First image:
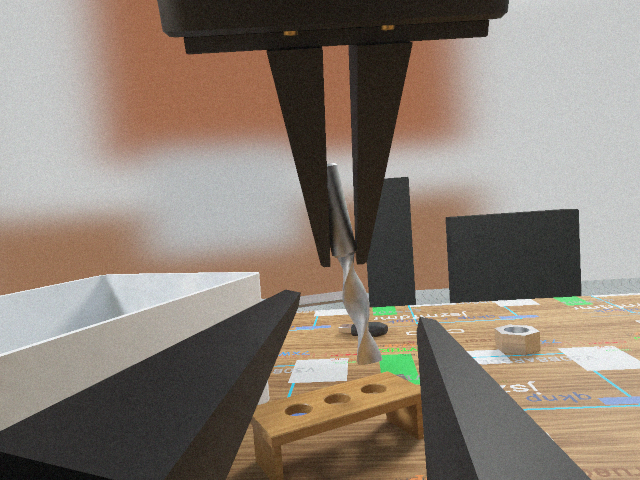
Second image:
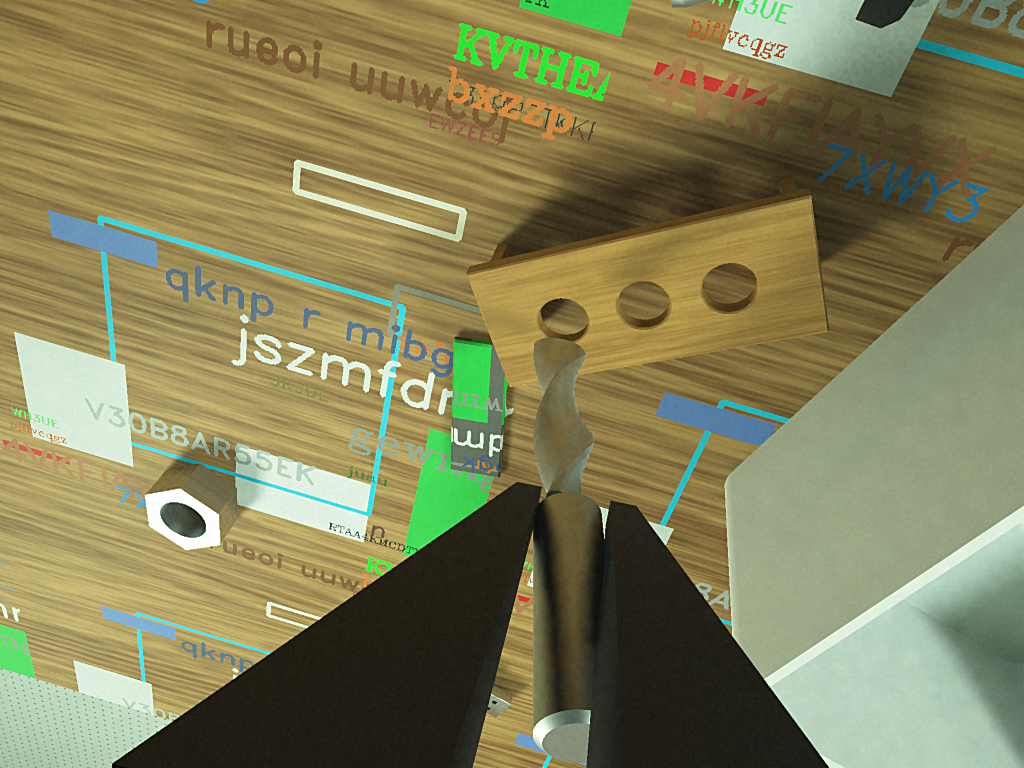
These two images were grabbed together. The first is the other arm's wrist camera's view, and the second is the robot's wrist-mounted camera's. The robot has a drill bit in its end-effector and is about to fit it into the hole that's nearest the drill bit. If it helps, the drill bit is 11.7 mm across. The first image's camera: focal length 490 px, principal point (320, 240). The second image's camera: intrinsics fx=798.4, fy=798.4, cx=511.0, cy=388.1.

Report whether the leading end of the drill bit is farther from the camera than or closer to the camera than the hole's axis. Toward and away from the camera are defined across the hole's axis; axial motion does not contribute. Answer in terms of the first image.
Closer

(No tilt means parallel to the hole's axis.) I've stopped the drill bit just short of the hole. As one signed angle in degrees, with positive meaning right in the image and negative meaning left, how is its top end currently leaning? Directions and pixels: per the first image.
-9°
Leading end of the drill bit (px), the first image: (370, 361)
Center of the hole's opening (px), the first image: (373, 388)
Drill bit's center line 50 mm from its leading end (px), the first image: (345, 257)
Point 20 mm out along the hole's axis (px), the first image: (370, 346)
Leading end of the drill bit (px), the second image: (559, 348)
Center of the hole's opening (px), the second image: (563, 321)
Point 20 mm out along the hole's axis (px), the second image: (550, 367)
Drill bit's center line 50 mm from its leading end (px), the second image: (567, 508)
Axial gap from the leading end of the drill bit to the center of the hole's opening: 13.0 mm
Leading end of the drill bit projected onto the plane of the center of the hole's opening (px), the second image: (567, 319)
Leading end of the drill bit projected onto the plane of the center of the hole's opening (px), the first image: (371, 389)

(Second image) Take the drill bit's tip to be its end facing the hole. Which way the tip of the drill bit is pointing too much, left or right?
It points too much to the left.

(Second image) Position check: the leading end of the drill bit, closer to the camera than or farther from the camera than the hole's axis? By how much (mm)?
Closer, 0.7 mm
